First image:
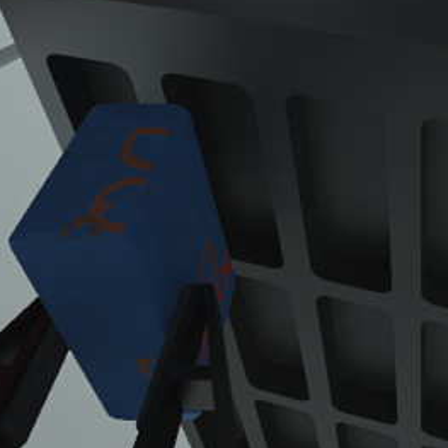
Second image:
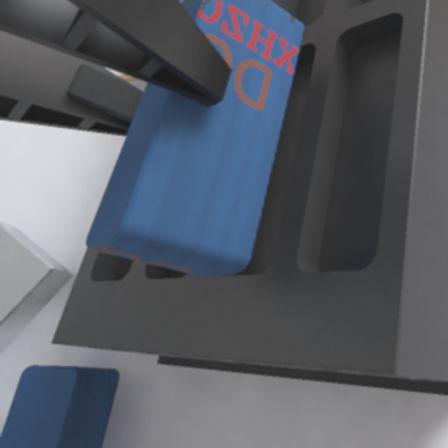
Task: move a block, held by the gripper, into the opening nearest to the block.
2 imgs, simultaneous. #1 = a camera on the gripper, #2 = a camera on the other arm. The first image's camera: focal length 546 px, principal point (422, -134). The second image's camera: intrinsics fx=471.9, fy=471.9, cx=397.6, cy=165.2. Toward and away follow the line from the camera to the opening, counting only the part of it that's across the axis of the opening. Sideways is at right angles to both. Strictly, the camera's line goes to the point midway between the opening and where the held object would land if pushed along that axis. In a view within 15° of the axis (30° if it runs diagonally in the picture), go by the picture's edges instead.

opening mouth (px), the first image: (227, 181)
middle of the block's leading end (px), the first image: (172, 204)
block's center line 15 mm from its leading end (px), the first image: (135, 295)
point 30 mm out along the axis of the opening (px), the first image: (130, 362)
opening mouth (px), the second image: (266, 150)
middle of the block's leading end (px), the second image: (258, 141)
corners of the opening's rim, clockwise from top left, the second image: (264, 59), (318, 39), (269, 274), (208, 276)
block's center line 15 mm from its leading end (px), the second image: (189, 108)
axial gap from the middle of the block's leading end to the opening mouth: 8 mm
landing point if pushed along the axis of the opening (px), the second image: (285, 157)
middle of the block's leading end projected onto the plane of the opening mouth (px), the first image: (195, 165)
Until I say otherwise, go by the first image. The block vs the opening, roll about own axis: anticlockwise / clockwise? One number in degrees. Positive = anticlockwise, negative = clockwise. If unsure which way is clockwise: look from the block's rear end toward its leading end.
0
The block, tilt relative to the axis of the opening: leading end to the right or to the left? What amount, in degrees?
10° left
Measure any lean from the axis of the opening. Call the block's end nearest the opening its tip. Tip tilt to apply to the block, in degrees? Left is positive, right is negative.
-10°
